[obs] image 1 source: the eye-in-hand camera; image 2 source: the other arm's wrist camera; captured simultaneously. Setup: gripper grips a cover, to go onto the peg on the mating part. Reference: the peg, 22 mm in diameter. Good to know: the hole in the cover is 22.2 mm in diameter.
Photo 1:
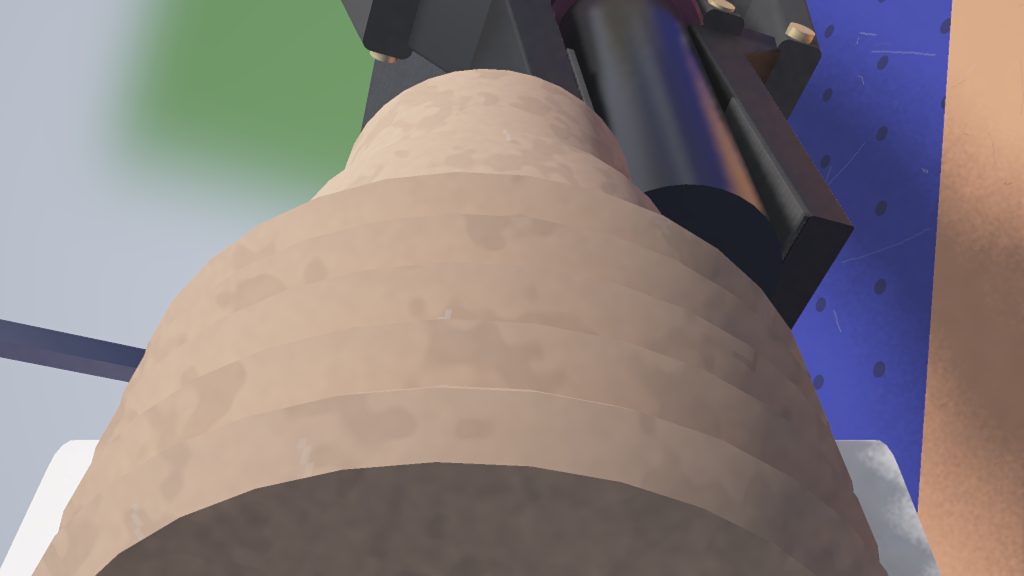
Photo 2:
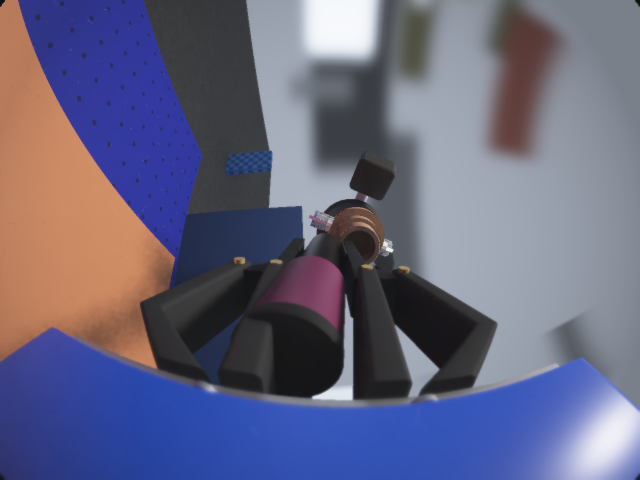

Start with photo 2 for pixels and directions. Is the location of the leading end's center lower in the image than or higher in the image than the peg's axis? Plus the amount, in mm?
2 mm higher

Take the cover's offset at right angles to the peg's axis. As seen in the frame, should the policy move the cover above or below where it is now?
Below
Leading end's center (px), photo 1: (487, 205)
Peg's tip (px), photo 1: (677, 275)
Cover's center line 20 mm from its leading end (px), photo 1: (482, 325)
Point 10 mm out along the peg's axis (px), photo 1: (692, 332)
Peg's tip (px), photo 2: (325, 249)
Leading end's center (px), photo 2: (358, 246)
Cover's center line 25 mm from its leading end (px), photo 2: (357, 239)
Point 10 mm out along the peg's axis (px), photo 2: (326, 245)
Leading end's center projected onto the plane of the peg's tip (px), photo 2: (359, 247)
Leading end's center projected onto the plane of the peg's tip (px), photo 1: (488, 194)

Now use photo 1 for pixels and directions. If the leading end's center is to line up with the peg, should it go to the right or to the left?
Right

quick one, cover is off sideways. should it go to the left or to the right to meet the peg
to the right

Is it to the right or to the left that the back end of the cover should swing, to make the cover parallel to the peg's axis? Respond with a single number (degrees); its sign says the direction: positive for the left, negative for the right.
0.0

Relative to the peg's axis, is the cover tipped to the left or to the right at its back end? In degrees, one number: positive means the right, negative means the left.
0.0
